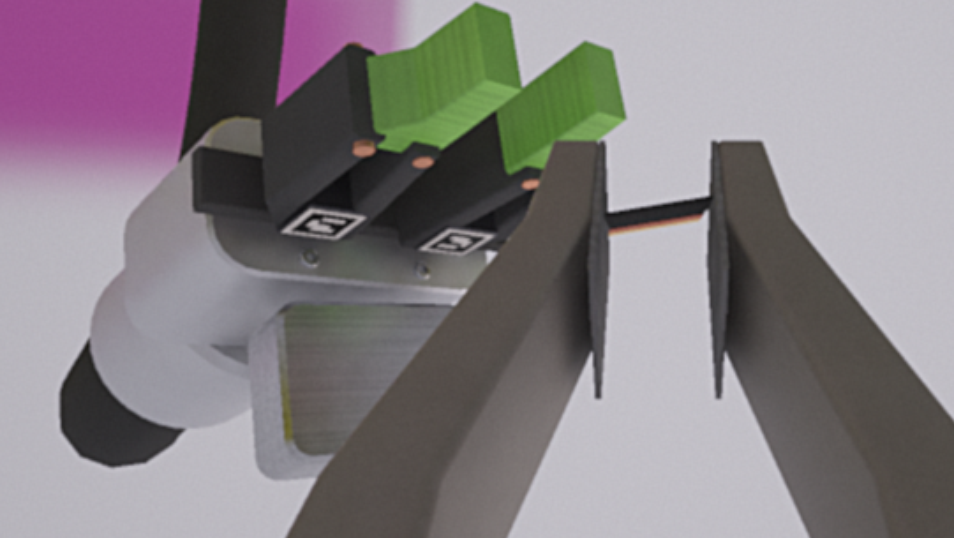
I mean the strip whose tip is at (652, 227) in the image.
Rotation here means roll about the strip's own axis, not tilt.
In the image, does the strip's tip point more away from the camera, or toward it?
away
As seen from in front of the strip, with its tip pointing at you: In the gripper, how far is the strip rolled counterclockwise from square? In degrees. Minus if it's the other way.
-9.7
